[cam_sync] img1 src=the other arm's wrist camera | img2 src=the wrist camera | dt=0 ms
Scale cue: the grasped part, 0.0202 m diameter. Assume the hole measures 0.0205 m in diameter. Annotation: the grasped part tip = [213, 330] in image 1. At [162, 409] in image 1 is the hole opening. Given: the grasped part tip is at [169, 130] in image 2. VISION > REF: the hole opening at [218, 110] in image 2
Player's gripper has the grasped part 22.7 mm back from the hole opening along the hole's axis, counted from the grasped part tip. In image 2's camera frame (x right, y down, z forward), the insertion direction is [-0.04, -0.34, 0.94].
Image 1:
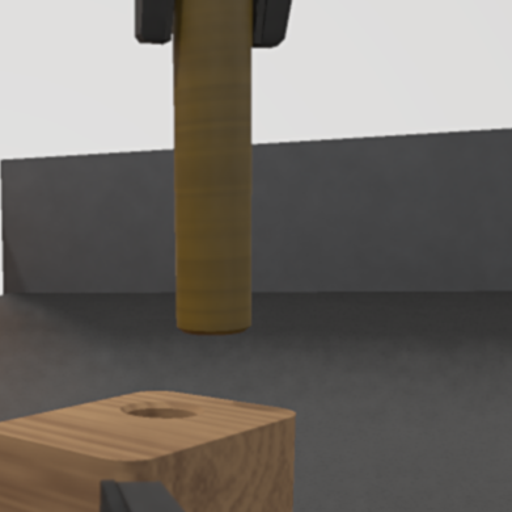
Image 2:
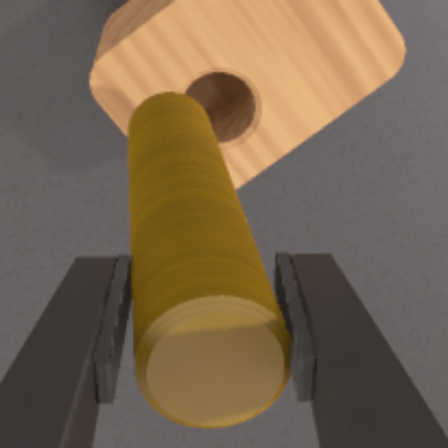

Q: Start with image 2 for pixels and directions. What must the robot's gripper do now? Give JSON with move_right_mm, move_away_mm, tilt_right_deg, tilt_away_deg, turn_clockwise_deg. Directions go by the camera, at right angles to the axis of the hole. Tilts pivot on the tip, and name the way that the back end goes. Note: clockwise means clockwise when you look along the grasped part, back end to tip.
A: {"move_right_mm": 13.4, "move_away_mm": 4.3, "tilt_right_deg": -3, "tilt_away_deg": 2, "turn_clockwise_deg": 0}

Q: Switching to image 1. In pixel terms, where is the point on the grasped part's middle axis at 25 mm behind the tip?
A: [213, 240]

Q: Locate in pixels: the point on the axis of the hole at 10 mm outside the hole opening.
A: [162, 375]

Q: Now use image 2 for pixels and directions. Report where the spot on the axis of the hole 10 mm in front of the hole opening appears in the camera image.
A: [221, 122]

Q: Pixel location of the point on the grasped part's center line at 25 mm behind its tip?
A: [175, 164]

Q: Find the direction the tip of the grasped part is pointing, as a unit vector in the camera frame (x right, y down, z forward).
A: [-0.07, -0.30, 0.95]

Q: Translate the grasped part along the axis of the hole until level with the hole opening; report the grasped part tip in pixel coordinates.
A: [167, 102]

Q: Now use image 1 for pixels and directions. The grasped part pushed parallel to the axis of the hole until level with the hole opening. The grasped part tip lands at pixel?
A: [212, 409]
